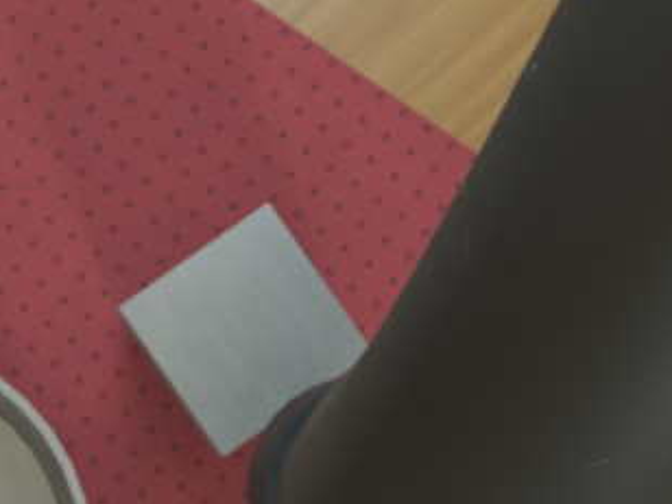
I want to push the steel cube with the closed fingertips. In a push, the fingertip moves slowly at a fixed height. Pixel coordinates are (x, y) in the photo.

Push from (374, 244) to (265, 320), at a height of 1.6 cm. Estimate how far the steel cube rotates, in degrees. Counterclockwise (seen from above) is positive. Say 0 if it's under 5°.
0
